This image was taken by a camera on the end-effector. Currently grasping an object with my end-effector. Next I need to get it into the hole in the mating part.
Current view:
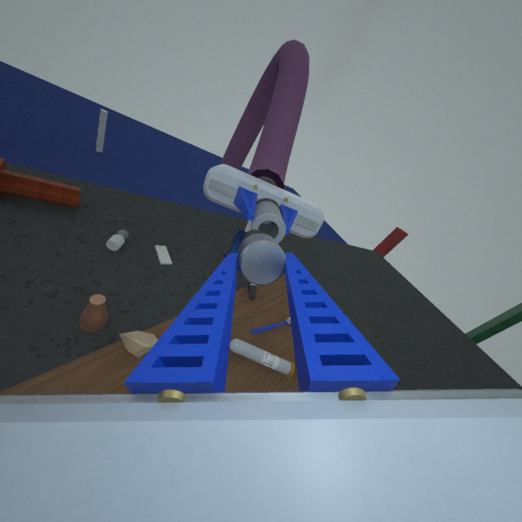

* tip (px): (253, 240)
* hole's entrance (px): (268, 230)
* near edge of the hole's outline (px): (268, 220)
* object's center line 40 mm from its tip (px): (261, 261)
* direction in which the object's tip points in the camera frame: [-0.12, -0.33, 0.94]
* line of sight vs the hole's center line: 19°
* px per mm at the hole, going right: 1.4
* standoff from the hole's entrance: 27.6 mm
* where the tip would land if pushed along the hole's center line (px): (254, 226)
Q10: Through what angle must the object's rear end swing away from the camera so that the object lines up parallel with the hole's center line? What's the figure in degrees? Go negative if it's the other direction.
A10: 7
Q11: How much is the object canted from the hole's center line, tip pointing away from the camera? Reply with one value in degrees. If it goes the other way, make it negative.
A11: 7
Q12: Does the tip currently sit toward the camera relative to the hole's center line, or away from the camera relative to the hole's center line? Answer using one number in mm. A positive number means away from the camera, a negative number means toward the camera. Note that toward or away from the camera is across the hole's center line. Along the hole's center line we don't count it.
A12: -3.7
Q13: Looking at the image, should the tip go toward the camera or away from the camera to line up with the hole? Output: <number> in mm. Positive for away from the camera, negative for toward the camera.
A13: 3.7
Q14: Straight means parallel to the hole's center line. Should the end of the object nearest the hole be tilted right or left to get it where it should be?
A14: right
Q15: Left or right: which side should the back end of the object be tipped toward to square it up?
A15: Left
